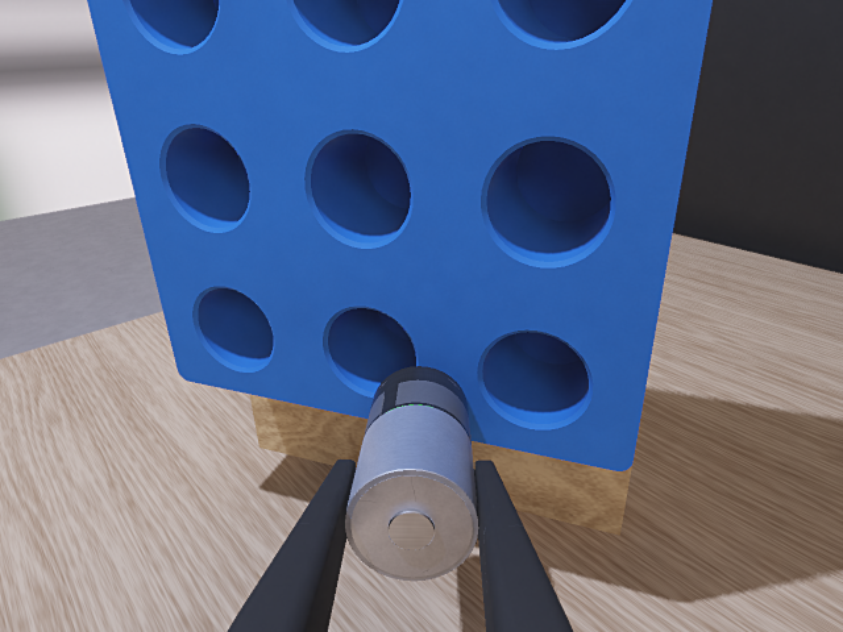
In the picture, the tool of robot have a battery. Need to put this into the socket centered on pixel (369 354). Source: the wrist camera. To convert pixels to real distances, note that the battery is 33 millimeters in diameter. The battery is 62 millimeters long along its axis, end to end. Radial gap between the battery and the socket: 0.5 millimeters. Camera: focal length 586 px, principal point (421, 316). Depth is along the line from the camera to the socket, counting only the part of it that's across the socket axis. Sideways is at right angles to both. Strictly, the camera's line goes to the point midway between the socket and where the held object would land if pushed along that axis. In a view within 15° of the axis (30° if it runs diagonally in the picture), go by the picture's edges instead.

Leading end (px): (419, 410)
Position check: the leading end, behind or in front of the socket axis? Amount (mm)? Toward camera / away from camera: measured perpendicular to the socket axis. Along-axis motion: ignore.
Behind, 1.7 mm
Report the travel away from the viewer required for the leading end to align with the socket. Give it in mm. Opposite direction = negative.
-1.7
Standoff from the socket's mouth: 5.6 mm
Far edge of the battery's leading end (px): (395, 445)
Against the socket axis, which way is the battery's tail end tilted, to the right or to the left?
Right
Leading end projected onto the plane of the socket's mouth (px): (425, 401)
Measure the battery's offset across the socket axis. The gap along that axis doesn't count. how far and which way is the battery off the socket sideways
25.6 mm right
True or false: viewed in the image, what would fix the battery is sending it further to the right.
False
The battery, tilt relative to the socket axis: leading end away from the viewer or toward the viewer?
Away
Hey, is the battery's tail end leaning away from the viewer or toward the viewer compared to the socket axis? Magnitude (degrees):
Toward, 17°
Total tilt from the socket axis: 20°
